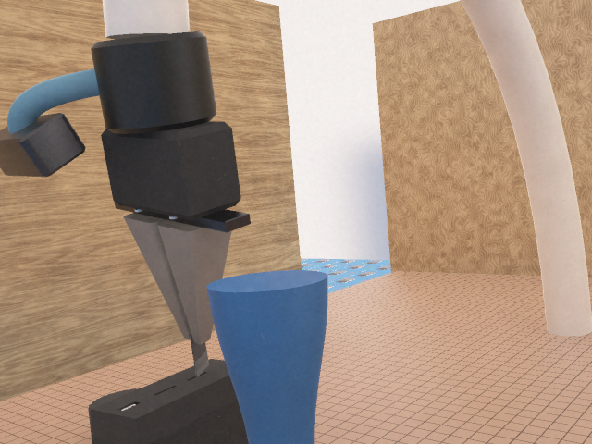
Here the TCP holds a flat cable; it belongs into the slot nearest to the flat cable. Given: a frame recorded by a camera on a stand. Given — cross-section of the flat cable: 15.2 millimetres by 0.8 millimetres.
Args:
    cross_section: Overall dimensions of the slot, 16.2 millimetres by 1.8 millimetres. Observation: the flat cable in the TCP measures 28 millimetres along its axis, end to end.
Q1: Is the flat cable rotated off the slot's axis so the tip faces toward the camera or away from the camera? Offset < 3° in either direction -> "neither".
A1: away

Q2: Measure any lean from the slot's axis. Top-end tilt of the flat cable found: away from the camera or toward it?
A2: The top end is tilted 11.9° toward the camera.

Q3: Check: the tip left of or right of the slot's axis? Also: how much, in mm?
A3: right, 3.7 mm

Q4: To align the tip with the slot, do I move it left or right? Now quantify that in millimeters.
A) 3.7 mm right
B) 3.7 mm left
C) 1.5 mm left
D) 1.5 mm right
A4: B

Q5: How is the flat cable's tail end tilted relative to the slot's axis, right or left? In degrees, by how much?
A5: left, 3.2°

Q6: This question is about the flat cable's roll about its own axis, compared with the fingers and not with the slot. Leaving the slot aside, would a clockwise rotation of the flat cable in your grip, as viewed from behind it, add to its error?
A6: No

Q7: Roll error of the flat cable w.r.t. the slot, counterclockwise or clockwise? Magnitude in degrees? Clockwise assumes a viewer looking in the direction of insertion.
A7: counterclockwise, 12.9°

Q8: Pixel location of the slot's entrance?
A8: (197, 376)

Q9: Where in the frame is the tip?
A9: (202, 371)

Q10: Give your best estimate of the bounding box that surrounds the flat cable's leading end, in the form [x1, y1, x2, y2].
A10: [196, 364, 209, 377]

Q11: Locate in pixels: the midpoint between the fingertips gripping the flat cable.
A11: (197, 339)

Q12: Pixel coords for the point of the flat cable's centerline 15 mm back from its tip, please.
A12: (199, 348)

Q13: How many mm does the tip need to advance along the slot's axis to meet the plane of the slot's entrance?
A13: 1.7 mm

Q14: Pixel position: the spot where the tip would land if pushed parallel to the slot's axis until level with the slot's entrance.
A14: (203, 373)
